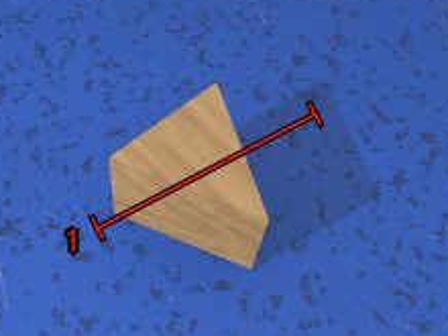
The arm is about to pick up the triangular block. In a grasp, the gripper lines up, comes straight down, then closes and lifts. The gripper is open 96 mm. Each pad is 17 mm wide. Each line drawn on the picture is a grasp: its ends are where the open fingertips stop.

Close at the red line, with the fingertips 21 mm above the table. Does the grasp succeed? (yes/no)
yes
